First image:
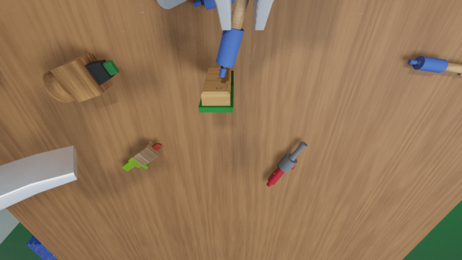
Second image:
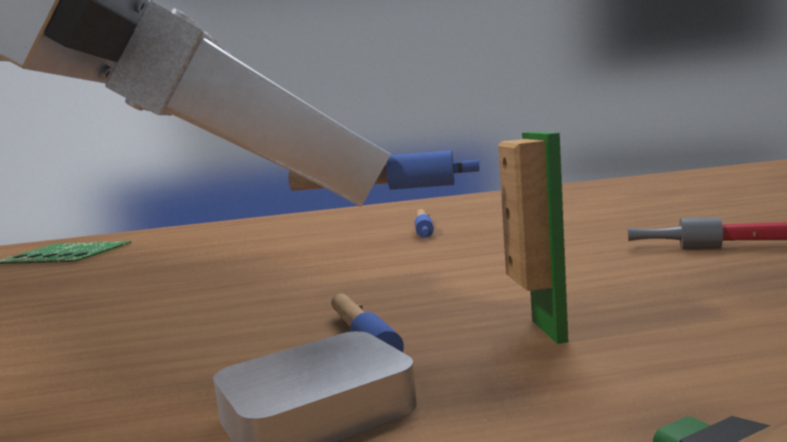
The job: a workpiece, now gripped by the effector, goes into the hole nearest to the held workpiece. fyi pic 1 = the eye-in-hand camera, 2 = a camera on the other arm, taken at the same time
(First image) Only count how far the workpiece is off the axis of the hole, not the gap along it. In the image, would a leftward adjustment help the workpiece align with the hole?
Yes
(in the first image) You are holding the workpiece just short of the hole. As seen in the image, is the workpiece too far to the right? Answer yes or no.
Yes
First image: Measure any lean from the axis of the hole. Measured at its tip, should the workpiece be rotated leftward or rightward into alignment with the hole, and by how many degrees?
Rightward, 16°
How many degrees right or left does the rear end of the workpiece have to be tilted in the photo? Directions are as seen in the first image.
16° left.
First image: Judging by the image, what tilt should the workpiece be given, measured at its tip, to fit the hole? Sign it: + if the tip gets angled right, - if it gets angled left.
16°
